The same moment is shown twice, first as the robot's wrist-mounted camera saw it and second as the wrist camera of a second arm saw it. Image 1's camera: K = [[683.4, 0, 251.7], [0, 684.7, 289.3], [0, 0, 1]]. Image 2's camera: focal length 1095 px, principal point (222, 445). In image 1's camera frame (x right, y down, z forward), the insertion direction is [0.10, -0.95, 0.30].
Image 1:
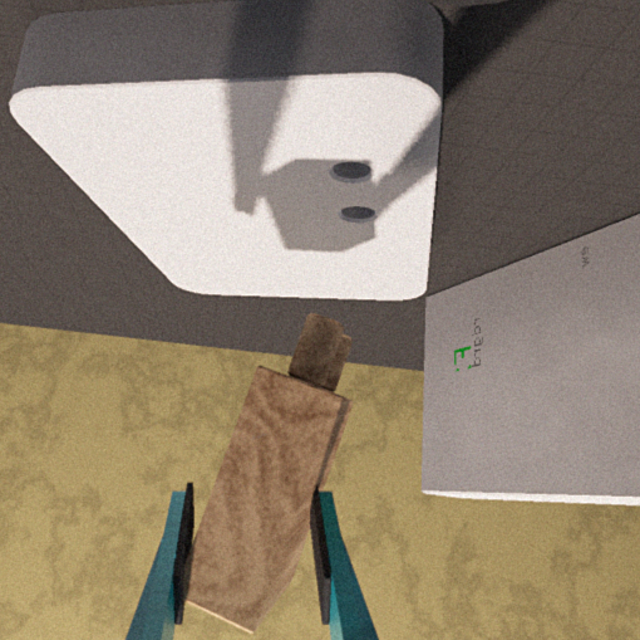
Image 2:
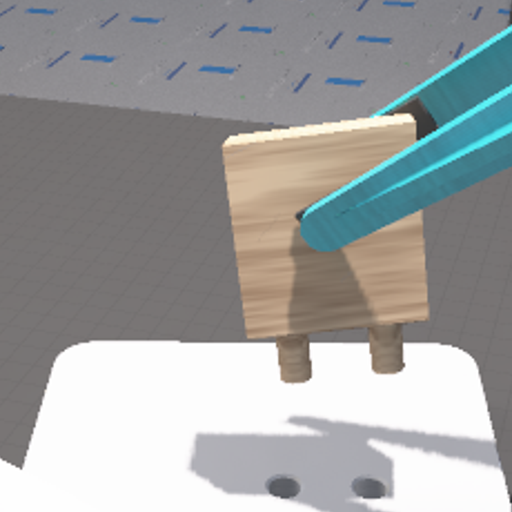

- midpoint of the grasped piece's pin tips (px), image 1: (332, 326)
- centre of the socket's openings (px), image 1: (355, 195)
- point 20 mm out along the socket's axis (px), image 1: (349, 290)
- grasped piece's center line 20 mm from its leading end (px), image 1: (295, 430)
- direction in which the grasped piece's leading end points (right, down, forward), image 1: [0.35, -0.93, 0.10]
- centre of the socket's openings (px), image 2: (327, 486)
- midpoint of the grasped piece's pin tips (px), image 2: (342, 375)
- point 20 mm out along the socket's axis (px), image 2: (330, 412)
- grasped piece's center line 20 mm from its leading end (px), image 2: (332, 280)
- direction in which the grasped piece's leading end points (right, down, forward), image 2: [0.13, 0.92, 0.36]
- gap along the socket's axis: 28 mm
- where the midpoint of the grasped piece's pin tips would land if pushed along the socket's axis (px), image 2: (336, 479)
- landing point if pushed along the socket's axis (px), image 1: (341, 190)

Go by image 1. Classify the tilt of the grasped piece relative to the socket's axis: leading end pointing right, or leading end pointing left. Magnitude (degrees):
16 degrees right

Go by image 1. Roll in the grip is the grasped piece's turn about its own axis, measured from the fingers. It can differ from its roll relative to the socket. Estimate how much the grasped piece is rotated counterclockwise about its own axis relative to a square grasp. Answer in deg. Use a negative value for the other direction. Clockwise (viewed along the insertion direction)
13

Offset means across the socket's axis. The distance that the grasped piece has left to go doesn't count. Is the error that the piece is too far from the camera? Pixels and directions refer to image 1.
No

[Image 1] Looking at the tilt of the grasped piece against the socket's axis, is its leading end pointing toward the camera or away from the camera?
toward

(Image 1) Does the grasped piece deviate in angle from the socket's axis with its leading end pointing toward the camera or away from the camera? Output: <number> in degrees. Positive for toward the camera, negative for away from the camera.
9

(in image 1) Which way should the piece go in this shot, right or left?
It should go right.

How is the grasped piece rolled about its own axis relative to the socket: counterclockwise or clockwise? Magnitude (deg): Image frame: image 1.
1 degree clockwise

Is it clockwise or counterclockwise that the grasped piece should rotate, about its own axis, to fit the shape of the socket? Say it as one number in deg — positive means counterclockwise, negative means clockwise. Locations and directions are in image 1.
1
